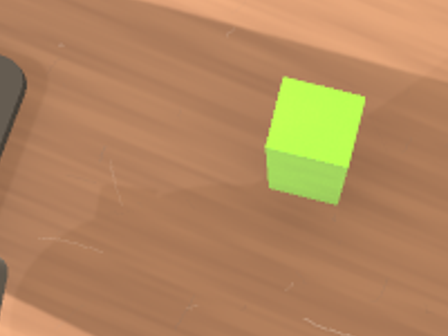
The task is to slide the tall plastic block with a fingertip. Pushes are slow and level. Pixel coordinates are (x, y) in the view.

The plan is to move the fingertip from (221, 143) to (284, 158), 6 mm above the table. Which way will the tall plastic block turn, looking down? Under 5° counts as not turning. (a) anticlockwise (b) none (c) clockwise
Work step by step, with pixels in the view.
In the view, it goes mostly right.
The center of mass is at (312, 146). Projected to the push's height, it's at (310, 165).
The push's line passes through the center of mass.
Pushing right, through the center of mass, slides it with almost no turn.
Answer: b
